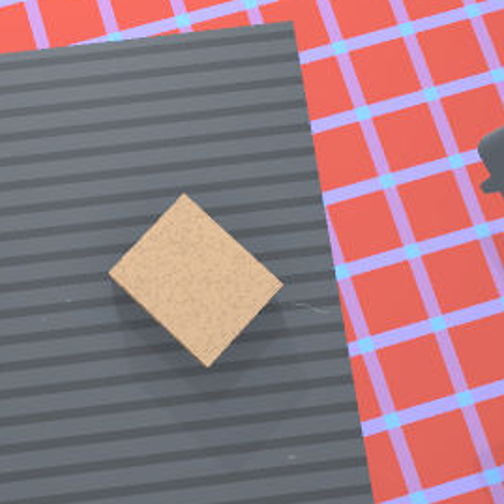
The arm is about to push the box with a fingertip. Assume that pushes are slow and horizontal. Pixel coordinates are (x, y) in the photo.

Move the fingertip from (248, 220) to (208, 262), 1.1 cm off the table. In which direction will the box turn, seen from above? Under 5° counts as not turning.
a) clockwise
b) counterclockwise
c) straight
c
